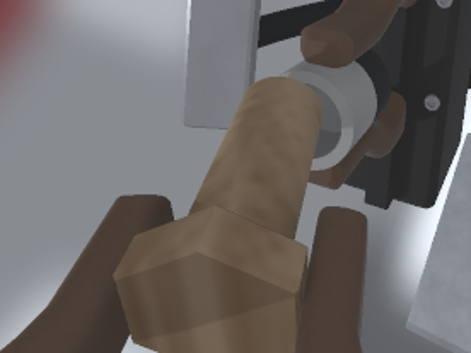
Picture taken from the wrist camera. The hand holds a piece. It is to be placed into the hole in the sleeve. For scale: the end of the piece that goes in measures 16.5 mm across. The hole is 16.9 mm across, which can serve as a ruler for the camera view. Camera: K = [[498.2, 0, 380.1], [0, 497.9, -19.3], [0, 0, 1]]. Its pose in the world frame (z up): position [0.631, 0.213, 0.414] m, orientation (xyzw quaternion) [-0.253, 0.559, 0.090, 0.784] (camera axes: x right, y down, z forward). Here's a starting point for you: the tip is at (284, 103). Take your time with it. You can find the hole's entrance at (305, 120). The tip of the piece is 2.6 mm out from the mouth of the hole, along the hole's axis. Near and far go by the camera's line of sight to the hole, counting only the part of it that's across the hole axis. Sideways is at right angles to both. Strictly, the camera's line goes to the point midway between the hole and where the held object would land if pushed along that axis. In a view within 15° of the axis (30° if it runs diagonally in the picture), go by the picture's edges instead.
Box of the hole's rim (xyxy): [270, 82, 341, 158]
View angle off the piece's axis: 40.9°
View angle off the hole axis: 37.4°
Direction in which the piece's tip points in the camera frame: [0.05, -0.42, 0.90]
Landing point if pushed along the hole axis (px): (290, 98)
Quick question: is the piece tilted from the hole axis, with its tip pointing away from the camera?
Yes
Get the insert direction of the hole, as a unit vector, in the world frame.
[0.96, 0.28, -0.04]
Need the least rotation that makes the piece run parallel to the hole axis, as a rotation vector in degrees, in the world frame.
[-5, 19, 11]
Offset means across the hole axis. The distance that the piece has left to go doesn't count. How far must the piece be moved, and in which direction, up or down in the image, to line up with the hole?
5.5 mm down
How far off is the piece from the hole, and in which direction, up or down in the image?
5.5 mm up
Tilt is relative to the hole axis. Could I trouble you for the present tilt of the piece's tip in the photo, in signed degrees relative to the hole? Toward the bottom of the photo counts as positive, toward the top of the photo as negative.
-22.8°
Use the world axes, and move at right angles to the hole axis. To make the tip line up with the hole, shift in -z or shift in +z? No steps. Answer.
-z
